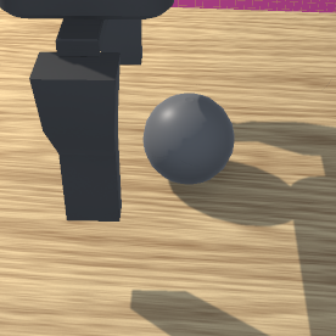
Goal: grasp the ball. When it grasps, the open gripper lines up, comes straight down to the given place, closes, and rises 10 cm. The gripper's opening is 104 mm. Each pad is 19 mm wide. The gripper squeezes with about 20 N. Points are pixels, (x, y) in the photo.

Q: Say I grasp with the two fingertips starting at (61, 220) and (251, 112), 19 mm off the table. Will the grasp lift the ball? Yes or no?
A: Yes
